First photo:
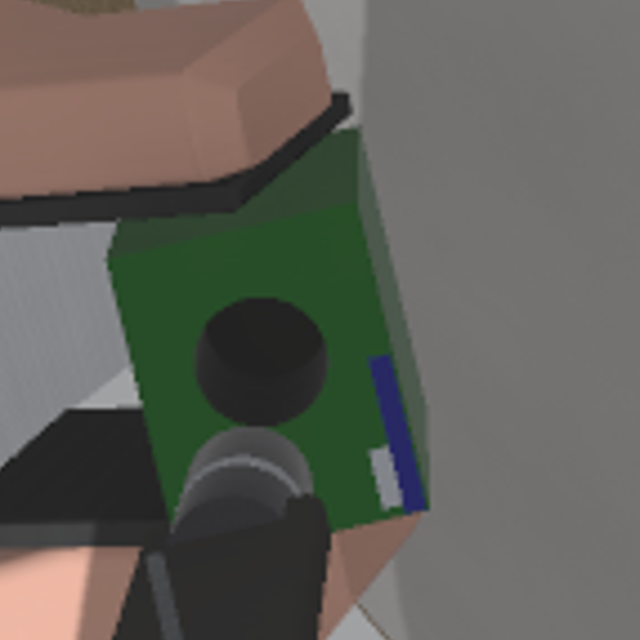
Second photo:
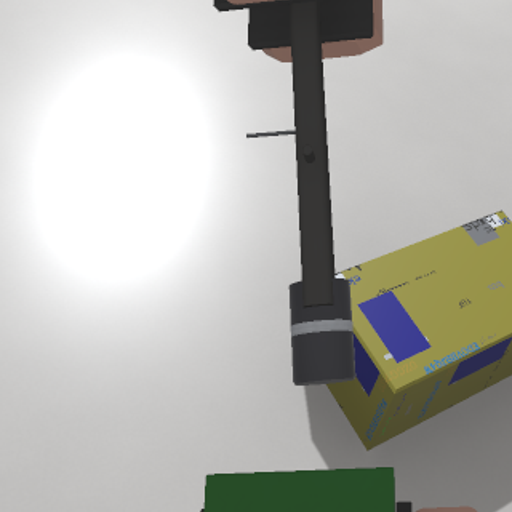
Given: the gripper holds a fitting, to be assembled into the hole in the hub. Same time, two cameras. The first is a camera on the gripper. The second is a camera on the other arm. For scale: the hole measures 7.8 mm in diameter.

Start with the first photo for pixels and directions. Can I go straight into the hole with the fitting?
Not yet. Swing the fitting's rear end 2° right and 3° away from the camera, pivoting on its tip. Shift the fitting 4 mm toward the camera. Then guide it straight in.
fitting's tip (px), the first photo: (250, 486)
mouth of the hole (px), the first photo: (261, 362)
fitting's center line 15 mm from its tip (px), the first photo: (224, 595)
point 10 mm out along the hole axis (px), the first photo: (252, 429)
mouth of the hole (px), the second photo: (292, 470)
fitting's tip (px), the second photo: (324, 382)
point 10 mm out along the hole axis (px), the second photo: (294, 374)
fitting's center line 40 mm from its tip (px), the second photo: (307, 50)
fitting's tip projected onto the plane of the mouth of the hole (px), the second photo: (324, 469)
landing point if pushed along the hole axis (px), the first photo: (257, 422)
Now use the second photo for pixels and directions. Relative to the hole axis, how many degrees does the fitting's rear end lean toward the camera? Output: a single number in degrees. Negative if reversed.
1
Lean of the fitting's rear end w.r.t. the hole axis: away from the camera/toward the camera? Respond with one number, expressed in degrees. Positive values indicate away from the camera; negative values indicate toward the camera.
-1
